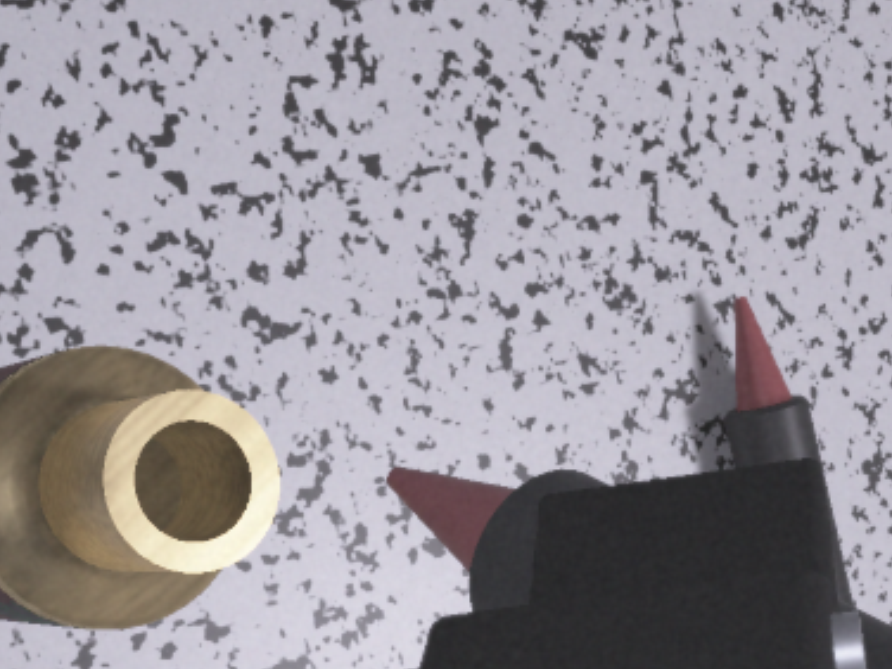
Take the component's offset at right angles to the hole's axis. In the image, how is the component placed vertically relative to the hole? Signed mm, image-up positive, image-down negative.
-1.1 mm

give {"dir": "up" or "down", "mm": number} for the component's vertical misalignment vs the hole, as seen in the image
{"dir": "down", "mm": 1.1}

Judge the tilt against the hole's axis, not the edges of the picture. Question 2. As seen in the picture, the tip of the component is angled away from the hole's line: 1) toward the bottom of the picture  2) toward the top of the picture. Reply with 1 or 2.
2

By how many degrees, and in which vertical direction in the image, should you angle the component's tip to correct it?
22° down

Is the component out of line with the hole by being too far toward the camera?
No

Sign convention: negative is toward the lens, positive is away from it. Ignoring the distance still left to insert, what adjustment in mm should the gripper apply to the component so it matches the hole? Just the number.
-7.5

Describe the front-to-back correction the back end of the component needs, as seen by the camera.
Leaning toward the camera
